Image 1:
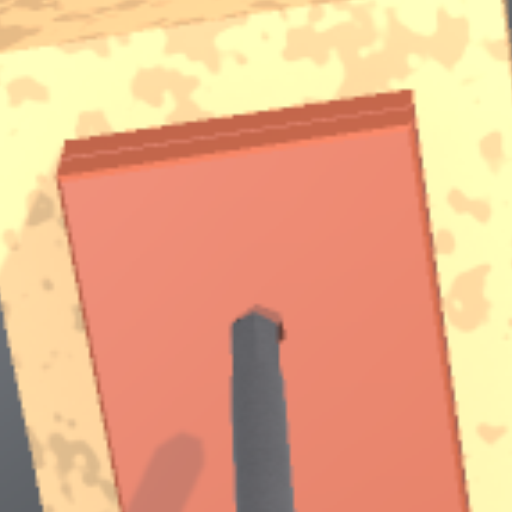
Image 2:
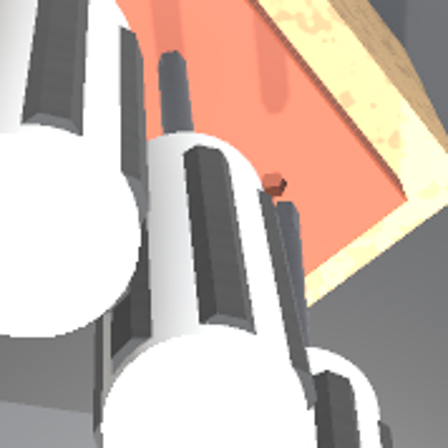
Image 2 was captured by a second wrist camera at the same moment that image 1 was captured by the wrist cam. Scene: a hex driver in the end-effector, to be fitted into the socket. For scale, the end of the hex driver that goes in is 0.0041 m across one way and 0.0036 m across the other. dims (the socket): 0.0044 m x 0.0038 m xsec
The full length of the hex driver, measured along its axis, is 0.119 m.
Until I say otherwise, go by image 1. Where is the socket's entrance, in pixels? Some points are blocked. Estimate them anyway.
(260, 329)
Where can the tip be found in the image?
(254, 334)
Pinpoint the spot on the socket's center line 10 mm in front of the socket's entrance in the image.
(255, 376)
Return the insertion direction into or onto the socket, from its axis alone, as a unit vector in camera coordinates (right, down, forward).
[0.07, -0.49, 0.87]
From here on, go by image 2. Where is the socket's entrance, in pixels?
(272, 185)
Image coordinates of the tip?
(284, 212)
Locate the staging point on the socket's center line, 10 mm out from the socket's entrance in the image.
(278, 209)
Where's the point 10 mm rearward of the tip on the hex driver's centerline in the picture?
(286, 239)
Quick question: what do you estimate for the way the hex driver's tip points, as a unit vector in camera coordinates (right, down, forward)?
[0.01, -0.50, 0.87]
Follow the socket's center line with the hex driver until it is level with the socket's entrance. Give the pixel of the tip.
(281, 195)
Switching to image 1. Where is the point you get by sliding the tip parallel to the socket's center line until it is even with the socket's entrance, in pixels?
(256, 304)
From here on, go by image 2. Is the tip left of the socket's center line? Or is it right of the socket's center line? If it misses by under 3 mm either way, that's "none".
none
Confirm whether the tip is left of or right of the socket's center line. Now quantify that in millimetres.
Right, 0.9 mm
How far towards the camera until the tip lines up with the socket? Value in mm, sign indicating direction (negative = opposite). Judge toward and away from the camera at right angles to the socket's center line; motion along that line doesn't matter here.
1.9
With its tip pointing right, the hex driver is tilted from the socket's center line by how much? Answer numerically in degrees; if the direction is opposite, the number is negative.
3
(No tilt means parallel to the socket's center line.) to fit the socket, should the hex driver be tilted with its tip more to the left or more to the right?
left
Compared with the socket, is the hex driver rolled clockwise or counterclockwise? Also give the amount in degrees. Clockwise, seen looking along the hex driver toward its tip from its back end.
Clockwise, 8°
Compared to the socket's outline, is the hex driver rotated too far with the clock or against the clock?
with
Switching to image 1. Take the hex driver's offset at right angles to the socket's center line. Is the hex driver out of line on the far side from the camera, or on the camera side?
On the camera side, 2.1 mm.
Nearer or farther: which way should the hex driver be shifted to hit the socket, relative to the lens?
Farther
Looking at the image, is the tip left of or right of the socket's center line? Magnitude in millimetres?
Left, 0.4 mm
